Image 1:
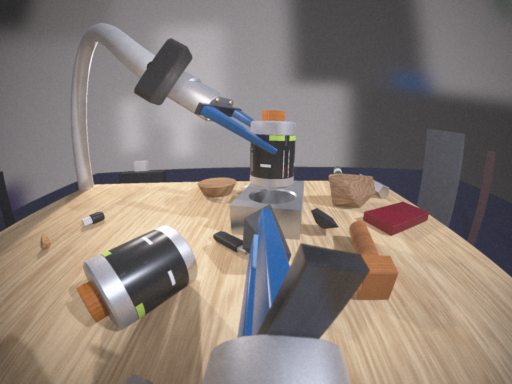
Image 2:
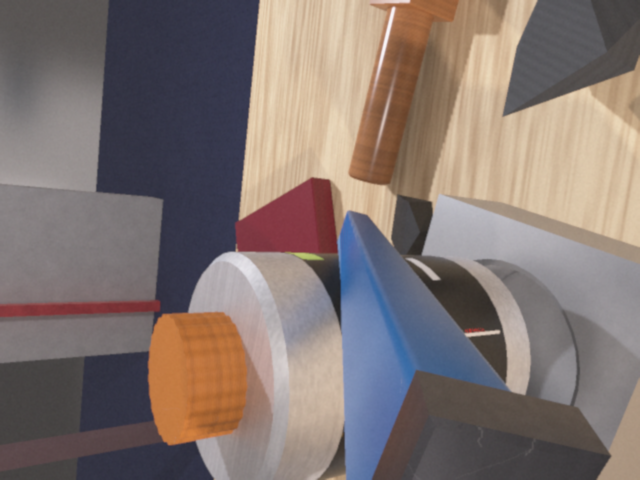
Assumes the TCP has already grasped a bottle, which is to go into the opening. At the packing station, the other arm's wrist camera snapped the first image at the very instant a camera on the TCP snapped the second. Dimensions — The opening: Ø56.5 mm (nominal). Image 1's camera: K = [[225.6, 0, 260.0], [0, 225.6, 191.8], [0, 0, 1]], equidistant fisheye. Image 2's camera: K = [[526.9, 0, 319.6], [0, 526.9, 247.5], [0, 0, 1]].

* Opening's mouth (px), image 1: x=272, y=195
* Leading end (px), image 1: x=271, y=183
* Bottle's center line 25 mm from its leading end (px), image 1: x=272, y=162
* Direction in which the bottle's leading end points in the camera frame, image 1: [-0.02, 0.96, 0.29]
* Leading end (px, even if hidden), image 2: x=456, y=345
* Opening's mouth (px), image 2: x=486, y=354
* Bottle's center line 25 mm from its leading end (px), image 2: x=391, y=352
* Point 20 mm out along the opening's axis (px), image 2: x=443, y=359
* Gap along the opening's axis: 17.3 mm
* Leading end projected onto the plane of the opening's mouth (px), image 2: x=493, y=341
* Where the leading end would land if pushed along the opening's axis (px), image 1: x=271, y=196
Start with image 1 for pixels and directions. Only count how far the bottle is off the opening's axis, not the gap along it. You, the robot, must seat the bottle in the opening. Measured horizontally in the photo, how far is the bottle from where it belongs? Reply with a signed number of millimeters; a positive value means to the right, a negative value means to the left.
-1.6 mm
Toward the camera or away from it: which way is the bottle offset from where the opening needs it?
Toward
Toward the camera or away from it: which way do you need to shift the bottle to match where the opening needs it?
Away
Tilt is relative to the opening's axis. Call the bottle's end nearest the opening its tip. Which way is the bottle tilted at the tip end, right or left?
Left
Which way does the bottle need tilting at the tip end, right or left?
Right
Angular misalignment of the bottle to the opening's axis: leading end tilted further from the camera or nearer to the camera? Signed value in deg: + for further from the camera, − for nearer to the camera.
-1
